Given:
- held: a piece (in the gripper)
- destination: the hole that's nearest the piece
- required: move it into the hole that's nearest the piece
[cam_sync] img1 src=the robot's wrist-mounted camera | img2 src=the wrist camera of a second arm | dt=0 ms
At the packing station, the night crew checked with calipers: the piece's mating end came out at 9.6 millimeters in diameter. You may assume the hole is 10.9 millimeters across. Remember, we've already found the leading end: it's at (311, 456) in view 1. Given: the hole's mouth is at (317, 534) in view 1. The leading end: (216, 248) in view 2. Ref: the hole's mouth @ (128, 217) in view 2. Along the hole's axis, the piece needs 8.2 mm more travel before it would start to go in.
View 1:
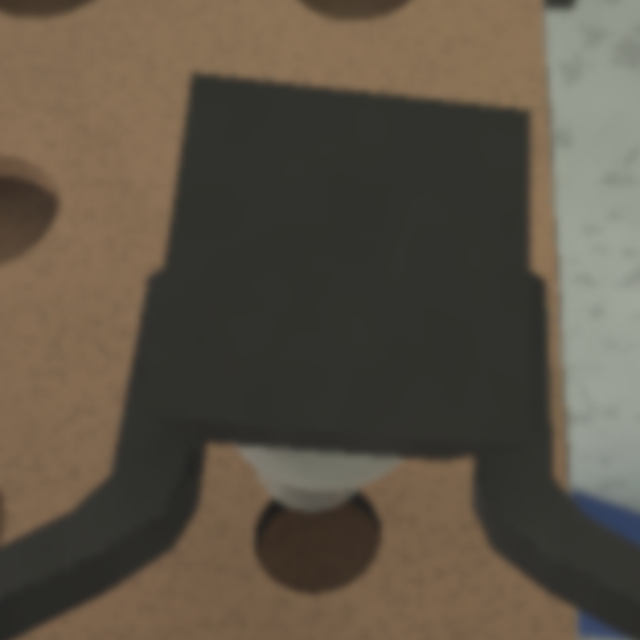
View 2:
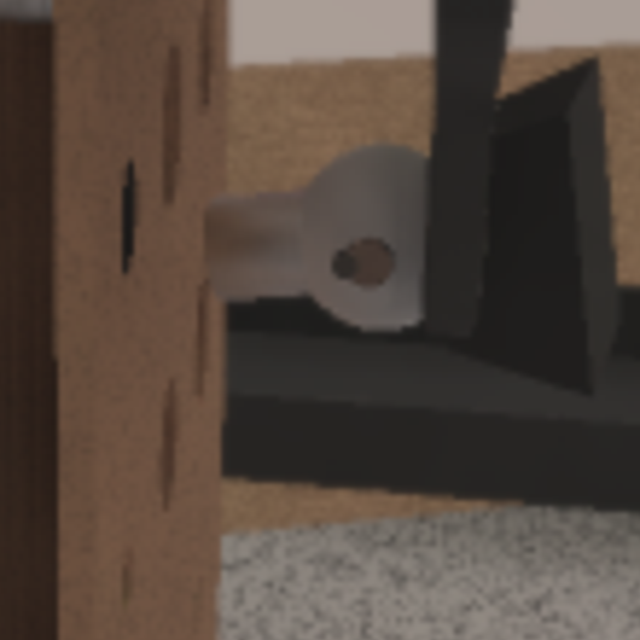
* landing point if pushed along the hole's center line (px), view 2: (128, 245)
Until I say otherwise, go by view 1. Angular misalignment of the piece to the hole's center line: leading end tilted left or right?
left
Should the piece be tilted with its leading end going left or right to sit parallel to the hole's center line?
right
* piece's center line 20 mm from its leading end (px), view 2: (431, 233)
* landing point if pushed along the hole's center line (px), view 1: (317, 506)
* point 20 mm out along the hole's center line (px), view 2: (346, 225)
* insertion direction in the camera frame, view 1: [-0.02, 0.67, 0.74]
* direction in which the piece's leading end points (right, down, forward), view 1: [-0.17, 0.54, 0.83]
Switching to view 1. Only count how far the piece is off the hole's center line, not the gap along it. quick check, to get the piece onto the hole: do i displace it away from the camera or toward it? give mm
toward the camera, 2.7 mm
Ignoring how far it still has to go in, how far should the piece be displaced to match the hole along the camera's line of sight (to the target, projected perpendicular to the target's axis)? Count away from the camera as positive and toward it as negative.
-2.7 mm
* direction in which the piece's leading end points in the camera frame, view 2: [-0.94, 0.03, 0.33]
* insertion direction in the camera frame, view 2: [-0.99, -0.05, 0.13]
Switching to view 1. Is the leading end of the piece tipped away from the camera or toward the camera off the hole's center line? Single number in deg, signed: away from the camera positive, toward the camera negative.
10.2
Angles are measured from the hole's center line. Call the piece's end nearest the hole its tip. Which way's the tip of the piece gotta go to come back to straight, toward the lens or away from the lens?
Toward
